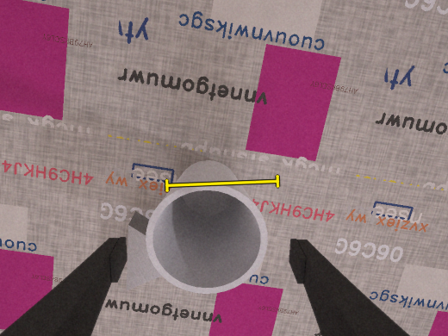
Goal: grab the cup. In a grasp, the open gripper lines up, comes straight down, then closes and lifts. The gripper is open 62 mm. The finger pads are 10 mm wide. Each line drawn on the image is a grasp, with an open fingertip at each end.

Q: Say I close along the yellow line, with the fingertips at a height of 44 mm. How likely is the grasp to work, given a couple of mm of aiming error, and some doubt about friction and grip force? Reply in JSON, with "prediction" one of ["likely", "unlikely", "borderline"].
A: {"prediction": "unlikely"}
